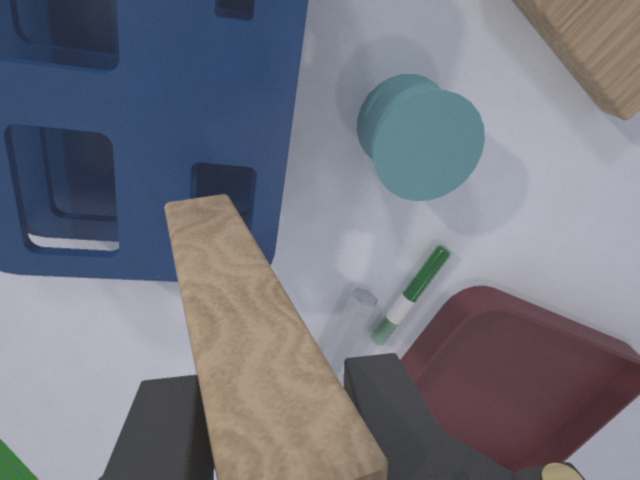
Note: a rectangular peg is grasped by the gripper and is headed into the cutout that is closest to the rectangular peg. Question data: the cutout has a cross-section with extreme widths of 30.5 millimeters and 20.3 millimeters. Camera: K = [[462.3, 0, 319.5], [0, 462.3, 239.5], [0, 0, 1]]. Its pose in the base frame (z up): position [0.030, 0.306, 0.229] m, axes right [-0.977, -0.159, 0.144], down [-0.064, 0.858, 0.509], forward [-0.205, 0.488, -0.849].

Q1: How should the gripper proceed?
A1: Tilt the rectangular peg's tail end 11 deg to the left and 9 deg away from the viewer, pivoting on its tip. Twist it 9 deg clockwise, as seen from its tail end. Move the rectangular peg 4.5 mm to the right and 2.5 mm toward the viewer. Then push it straight in.
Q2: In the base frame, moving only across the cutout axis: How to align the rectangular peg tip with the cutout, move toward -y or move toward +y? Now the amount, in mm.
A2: 2.3 mm -y
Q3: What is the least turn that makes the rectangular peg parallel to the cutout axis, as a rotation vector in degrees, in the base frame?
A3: [-8, 11, 0]
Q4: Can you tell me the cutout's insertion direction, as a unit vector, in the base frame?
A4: [0.00, 0.00, -1.00]
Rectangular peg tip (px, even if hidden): [203, 242]
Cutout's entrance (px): [222, 208]
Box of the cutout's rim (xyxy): [188, 161, 258, 250]
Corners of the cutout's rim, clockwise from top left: [190, 161], [258, 167], [249, 250], [188, 246]
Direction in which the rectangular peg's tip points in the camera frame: [-0.35, -0.39, 0.85]
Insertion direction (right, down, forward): [-0.14, -0.51, 0.85]
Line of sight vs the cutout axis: 27 deg
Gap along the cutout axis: 18.0 mm
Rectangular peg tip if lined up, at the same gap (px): [220, 236]
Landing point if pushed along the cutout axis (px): [207, 214]
